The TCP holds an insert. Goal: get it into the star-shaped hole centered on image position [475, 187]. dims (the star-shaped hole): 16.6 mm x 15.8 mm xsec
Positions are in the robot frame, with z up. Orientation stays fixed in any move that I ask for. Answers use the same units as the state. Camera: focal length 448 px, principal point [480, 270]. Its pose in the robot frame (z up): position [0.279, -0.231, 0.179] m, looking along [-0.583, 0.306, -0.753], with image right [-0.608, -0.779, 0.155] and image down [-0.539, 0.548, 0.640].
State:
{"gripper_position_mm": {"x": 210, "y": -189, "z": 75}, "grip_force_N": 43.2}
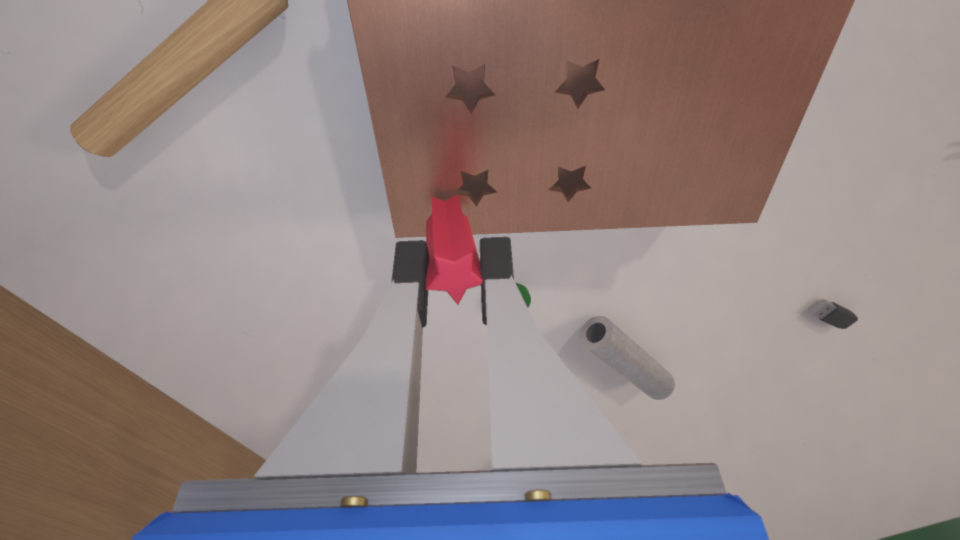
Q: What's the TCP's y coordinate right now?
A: -189
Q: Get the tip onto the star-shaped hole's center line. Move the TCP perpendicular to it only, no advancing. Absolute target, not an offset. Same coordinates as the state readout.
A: {"x": 210, "y": -203, "z": 77}
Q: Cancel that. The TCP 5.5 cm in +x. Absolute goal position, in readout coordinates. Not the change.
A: {"x": 265, "y": -189, "z": 75}
